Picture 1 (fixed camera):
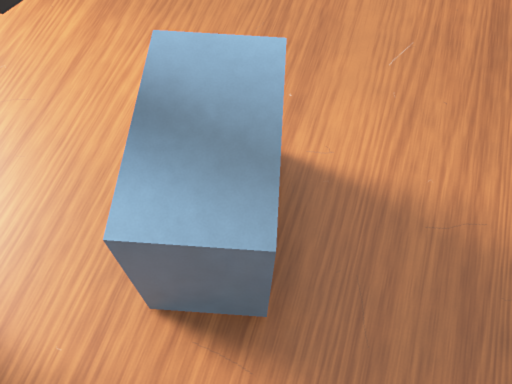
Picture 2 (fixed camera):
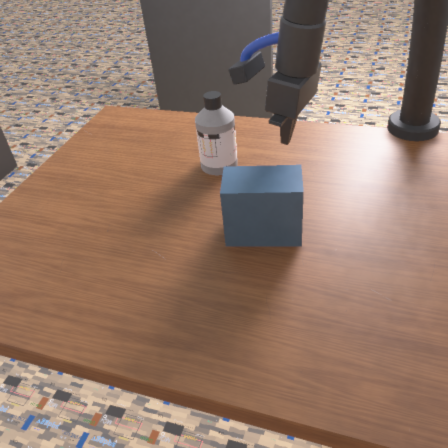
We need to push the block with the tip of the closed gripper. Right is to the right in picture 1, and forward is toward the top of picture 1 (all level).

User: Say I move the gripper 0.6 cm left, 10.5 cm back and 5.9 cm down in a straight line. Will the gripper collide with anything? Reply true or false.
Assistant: true
